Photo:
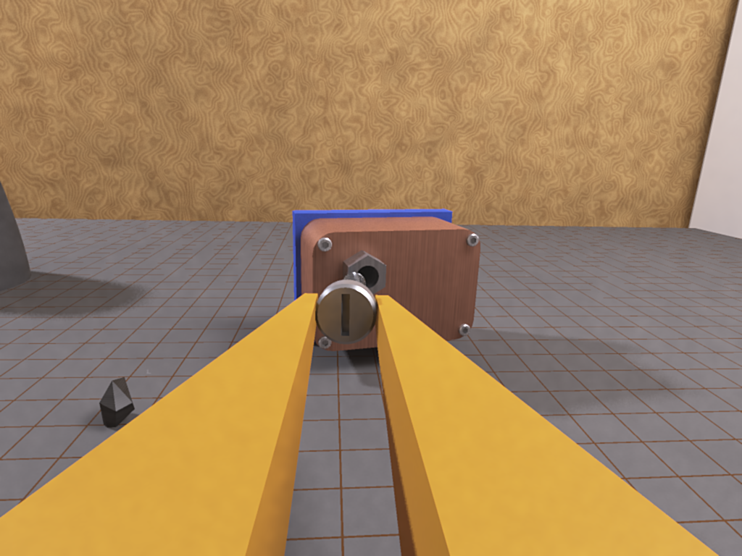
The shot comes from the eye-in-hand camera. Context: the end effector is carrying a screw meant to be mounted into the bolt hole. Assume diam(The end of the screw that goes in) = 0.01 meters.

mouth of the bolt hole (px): (367, 277)
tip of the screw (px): (354, 283)
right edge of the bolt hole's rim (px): (378, 276)
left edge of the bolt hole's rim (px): (355, 278)
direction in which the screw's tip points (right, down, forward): [0.01, -0.15, 0.99]
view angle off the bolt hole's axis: 22 degrees
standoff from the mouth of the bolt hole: 8.0 mm
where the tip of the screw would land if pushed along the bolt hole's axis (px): (349, 278)
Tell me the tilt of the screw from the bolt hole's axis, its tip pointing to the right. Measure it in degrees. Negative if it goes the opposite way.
16
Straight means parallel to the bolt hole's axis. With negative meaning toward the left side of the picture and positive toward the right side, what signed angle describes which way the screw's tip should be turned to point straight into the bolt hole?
-16°
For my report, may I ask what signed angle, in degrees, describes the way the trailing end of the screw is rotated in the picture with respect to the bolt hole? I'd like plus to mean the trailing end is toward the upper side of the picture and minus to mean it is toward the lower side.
+8°
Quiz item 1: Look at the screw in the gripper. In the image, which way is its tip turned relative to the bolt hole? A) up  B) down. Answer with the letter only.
B
